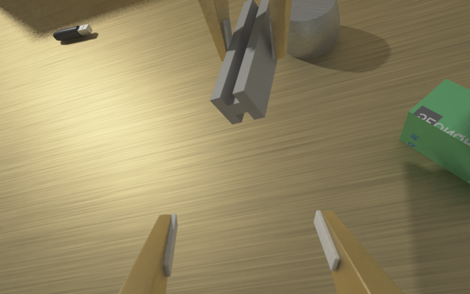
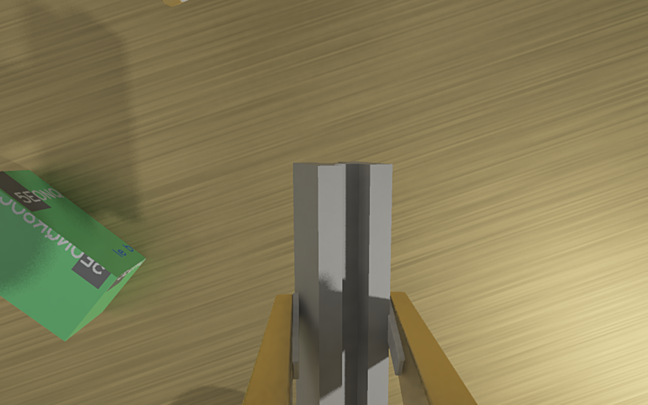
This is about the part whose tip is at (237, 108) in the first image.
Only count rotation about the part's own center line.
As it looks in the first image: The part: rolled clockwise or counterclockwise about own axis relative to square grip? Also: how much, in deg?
18° counterclockwise

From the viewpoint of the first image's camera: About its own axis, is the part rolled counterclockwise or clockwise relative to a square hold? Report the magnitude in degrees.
18° counterclockwise

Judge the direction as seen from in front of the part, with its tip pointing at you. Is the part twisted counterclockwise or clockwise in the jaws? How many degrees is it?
18° counterclockwise
